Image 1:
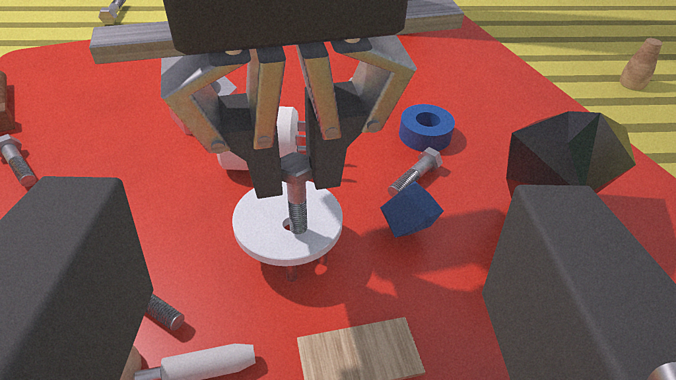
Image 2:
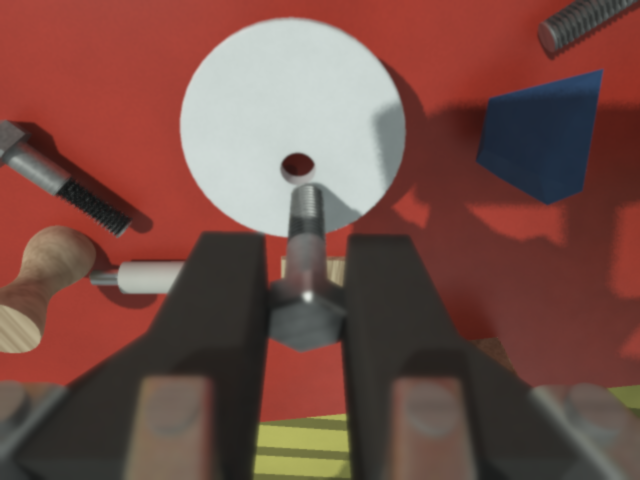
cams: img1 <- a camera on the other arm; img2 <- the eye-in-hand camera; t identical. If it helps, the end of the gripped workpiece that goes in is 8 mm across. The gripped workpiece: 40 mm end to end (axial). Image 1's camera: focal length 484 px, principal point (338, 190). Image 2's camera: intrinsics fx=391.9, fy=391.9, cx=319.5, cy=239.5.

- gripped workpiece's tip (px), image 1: (298, 228)
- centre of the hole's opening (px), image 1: (291, 223)
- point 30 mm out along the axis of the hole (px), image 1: (289, 175)
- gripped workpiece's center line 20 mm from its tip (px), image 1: (297, 197)
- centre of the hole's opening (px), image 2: (298, 169)
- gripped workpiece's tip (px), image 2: (307, 196)
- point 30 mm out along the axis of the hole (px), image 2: (296, 243)
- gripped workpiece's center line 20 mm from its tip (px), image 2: (306, 248)
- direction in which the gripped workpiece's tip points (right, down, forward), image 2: [-0.02, -0.60, 0.80]
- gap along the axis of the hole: 0.3 cm
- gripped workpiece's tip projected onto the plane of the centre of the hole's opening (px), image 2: (307, 191)
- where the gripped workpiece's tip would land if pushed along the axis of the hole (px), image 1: (298, 232)
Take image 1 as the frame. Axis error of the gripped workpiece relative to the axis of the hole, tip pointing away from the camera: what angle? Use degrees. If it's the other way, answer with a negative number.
2
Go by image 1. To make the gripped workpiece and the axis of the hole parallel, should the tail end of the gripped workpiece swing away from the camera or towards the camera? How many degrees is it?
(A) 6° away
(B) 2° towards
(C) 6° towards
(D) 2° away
D
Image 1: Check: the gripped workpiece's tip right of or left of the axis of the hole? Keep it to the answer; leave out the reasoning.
right
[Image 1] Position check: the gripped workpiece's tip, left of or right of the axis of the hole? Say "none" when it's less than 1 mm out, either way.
right
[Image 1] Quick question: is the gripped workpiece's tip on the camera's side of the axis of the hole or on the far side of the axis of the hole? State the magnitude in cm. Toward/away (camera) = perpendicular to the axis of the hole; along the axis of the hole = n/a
0.5 cm to the camera's side
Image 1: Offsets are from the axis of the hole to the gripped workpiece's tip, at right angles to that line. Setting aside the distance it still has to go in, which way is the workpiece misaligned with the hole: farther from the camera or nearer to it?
Nearer
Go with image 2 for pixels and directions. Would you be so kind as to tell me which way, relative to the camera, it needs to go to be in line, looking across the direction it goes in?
Toward the camera
